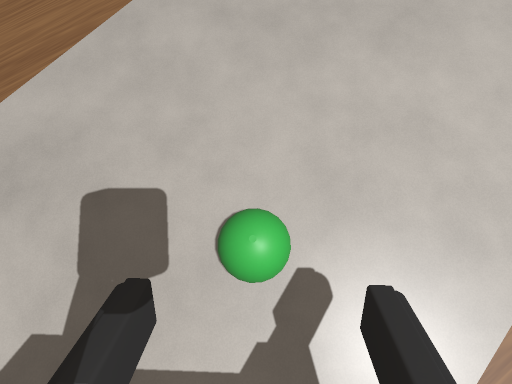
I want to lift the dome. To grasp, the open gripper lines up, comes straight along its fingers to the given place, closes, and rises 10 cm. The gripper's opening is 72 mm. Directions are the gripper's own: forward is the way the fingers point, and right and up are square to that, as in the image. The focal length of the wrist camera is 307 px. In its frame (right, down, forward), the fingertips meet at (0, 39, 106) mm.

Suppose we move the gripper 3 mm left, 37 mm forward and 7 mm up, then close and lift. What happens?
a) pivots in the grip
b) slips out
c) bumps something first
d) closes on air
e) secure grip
b

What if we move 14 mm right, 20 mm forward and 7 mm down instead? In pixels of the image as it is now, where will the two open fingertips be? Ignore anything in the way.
(204, 281) and (380, 286)

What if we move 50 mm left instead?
(16, 296) and (218, 302)

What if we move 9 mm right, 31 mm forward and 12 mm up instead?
(196, 228) and (366, 232)

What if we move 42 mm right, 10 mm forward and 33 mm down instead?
(272, 350) and (450, 356)

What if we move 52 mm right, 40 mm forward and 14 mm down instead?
(292, 268) and (445, 272)

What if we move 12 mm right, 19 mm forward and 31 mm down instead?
(205, 326) and (369, 332)
